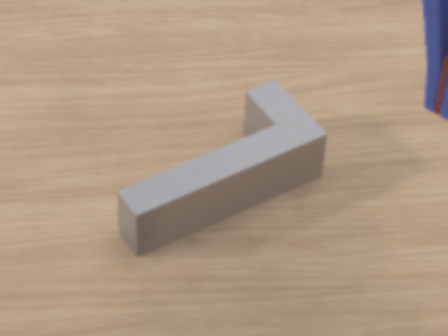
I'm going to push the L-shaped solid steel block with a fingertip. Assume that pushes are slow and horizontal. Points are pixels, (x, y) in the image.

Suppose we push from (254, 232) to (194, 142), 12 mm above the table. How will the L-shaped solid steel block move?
It slides, and turns clockwise by about 45° (seen from above).
